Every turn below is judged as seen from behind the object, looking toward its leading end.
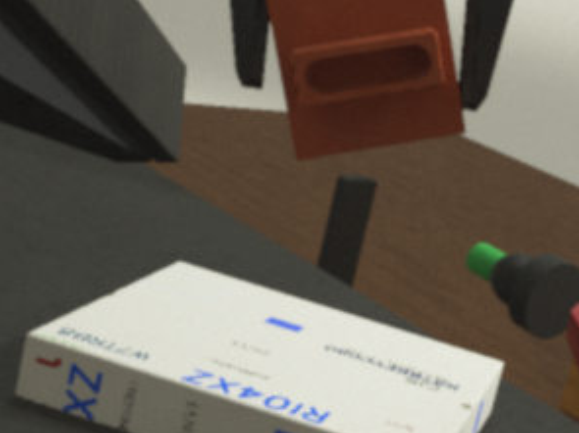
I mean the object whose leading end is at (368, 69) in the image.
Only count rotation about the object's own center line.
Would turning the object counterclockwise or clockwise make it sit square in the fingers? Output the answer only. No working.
counterclockwise
